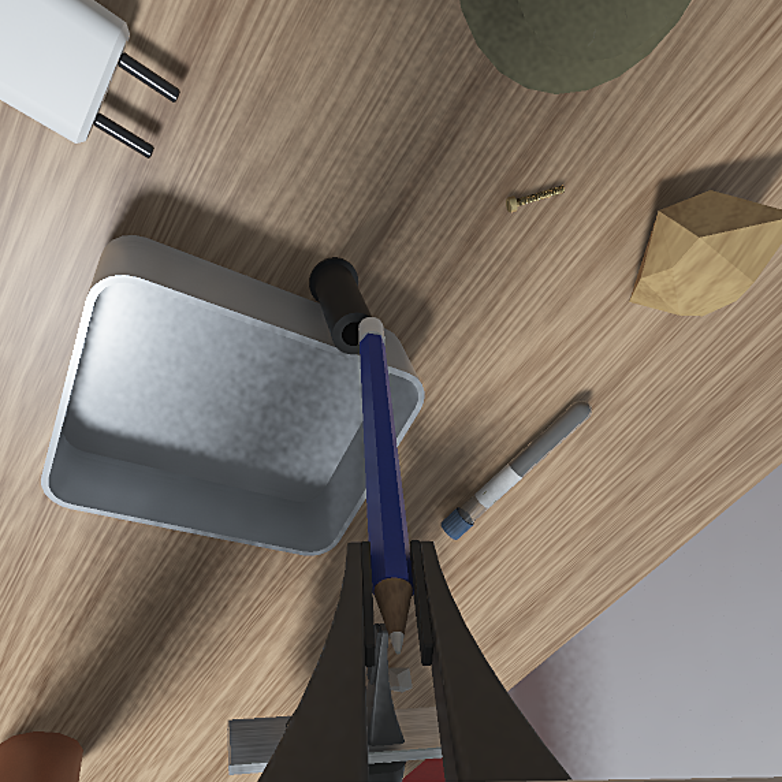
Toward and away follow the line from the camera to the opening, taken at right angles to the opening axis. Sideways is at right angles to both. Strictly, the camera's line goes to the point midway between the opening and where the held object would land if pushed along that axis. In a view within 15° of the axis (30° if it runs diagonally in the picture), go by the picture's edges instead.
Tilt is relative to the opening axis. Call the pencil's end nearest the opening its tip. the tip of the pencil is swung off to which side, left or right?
right
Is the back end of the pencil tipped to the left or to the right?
left
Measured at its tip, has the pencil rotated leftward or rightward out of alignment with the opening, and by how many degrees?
Rightward, 8°
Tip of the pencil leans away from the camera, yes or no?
Yes
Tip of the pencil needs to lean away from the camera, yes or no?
No
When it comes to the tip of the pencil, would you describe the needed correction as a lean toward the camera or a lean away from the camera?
Toward
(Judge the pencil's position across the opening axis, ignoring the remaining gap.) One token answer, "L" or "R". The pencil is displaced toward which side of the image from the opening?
R
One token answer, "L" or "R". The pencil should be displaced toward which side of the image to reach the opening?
L
